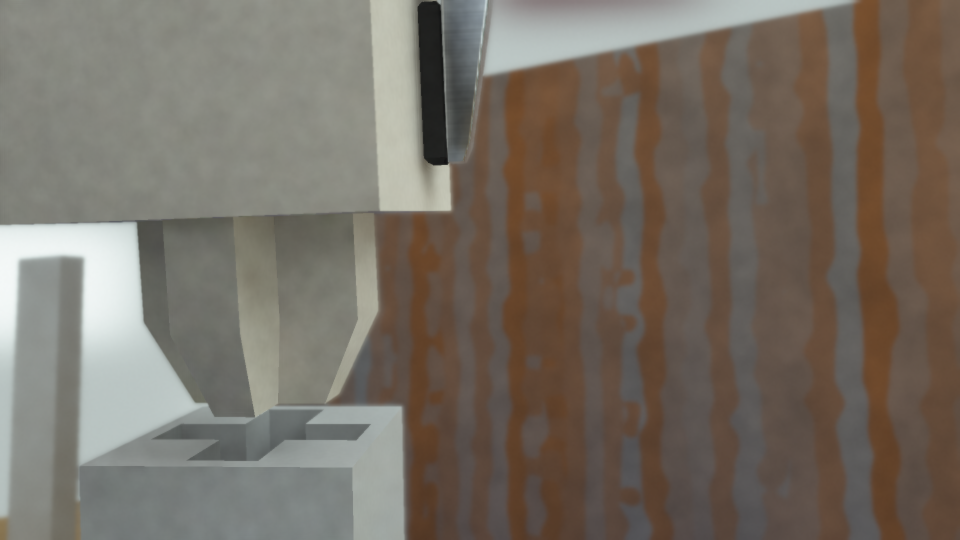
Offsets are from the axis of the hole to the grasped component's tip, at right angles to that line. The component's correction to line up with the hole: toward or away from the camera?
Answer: Away

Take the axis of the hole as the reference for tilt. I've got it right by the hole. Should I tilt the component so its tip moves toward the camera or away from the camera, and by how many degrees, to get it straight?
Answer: Tip toward the camera, 2°

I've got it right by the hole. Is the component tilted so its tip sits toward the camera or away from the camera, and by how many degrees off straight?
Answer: Tip away from the camera, 2°

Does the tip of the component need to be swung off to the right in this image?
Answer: No.
